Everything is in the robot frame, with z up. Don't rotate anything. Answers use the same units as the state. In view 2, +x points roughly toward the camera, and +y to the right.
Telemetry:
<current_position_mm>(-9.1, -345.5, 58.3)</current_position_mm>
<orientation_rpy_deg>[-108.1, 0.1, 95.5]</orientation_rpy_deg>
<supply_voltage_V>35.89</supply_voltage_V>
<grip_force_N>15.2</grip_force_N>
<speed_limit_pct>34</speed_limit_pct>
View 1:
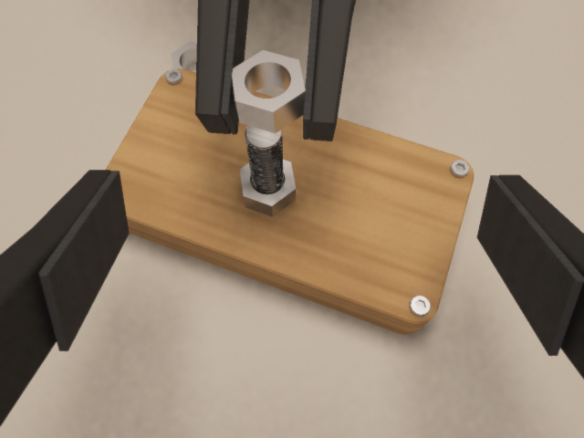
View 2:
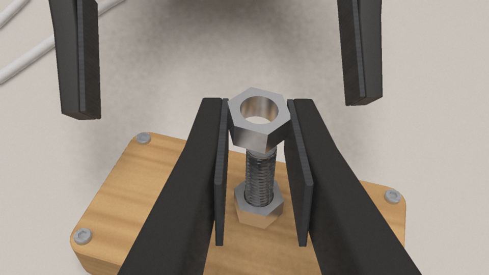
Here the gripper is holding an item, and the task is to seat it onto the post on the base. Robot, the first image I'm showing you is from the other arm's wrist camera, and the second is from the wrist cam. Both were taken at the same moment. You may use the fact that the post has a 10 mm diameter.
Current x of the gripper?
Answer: -9.1
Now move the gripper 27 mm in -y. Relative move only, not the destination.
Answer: (0.0, -27.0, 0.0)
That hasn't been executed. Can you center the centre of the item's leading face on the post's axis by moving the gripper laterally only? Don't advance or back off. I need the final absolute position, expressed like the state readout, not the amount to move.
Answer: (-11.5, -343.8, 58.3)
